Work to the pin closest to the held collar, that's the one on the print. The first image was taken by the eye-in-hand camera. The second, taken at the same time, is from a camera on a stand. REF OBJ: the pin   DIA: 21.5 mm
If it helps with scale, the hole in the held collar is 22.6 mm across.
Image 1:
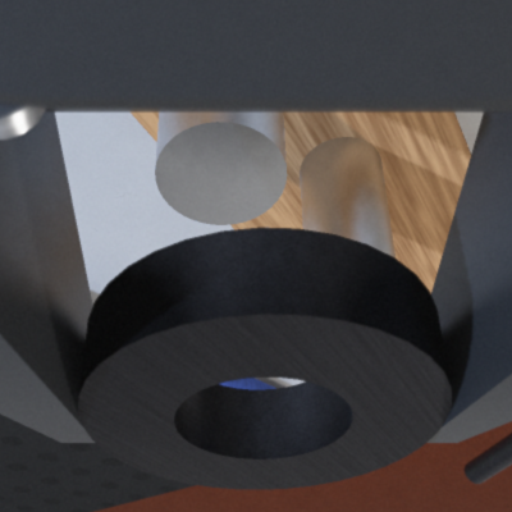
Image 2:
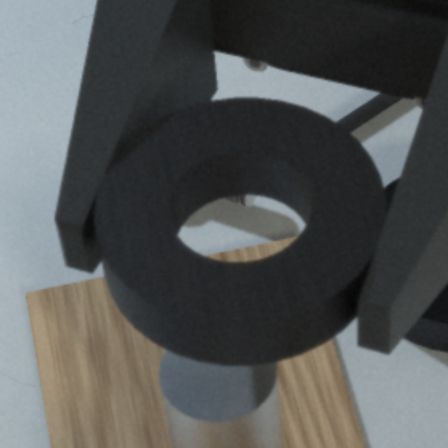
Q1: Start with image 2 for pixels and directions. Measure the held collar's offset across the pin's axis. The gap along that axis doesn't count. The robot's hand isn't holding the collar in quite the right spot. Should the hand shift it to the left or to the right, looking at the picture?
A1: It should shift it to the left.

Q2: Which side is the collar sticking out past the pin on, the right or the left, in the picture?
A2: right
